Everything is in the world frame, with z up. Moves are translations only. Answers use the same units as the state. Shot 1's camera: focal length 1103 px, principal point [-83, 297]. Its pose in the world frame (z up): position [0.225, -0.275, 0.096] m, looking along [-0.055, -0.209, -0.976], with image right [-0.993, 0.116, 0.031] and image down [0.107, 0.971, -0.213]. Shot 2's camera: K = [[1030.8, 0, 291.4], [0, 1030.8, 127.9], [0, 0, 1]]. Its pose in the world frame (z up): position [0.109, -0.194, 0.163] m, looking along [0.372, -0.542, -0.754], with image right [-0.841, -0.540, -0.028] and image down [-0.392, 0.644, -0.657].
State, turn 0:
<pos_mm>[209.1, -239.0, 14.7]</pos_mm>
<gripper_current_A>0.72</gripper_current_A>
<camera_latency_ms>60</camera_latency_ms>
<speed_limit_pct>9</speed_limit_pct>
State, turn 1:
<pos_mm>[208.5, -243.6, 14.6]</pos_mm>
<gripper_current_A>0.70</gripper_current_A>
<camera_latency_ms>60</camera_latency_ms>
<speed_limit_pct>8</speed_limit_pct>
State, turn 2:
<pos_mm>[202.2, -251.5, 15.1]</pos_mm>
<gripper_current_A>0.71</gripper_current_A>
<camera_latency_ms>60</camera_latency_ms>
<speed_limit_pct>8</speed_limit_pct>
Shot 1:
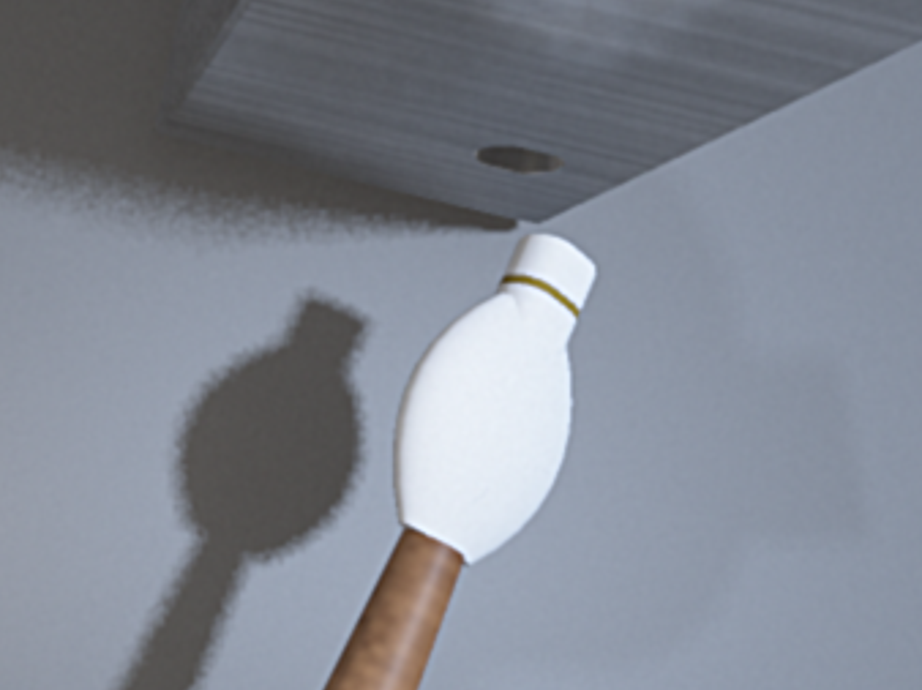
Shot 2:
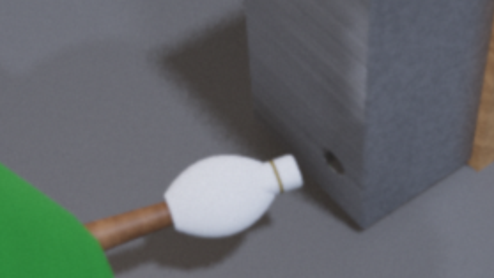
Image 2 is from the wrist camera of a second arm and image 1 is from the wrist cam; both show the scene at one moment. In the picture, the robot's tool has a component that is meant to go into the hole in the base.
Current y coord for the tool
-251.5 mm

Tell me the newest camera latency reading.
60 ms

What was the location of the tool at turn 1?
[208.5, -243.6, 14.6]

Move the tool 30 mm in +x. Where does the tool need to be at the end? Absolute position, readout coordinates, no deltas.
[232.2, -251.5, 15.1]
